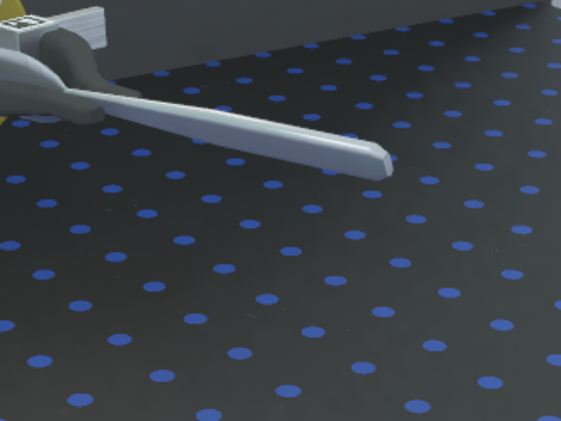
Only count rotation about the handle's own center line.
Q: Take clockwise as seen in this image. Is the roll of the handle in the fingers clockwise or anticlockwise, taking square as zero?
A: Anticlockwise
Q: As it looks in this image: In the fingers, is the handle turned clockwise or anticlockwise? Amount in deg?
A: Anticlockwise, 19°
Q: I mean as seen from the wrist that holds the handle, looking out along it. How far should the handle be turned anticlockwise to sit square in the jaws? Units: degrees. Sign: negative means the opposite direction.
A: 19
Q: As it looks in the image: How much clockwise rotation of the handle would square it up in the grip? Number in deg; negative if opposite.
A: 19
